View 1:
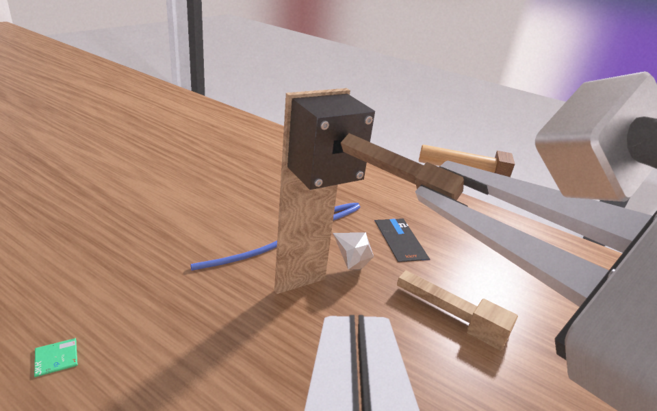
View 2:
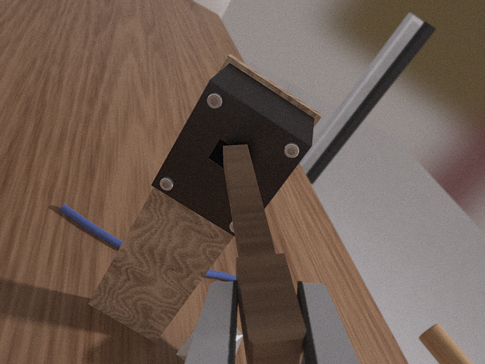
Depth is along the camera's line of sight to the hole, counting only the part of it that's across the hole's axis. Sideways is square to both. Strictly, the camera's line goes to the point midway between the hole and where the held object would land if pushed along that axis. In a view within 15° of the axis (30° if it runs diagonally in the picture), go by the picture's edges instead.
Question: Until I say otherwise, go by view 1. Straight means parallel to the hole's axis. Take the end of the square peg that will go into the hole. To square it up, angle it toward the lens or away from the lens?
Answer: Away from the lens

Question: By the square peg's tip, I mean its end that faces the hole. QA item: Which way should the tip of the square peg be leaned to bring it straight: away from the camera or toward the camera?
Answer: The tip should be leaned 17° away from the camera.

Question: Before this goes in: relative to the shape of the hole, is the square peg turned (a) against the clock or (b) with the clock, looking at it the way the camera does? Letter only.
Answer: a

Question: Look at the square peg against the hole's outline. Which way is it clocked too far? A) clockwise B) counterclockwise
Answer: B

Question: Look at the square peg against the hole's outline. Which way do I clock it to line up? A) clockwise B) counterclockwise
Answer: A

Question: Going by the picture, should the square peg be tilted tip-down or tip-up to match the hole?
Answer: tip-up

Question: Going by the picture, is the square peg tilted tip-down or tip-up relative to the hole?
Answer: tip-down

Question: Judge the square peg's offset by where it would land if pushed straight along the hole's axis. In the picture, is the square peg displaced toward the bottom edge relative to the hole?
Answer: No
